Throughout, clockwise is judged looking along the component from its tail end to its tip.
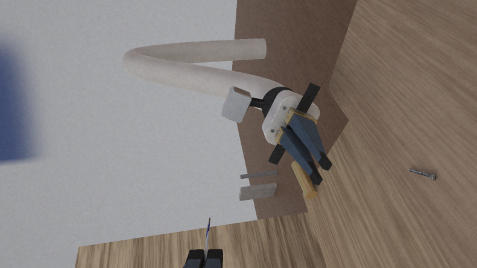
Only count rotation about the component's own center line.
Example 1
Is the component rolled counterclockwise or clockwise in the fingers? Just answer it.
Clockwise
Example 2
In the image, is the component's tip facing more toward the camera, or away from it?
Away
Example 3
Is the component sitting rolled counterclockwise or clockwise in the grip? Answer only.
Clockwise
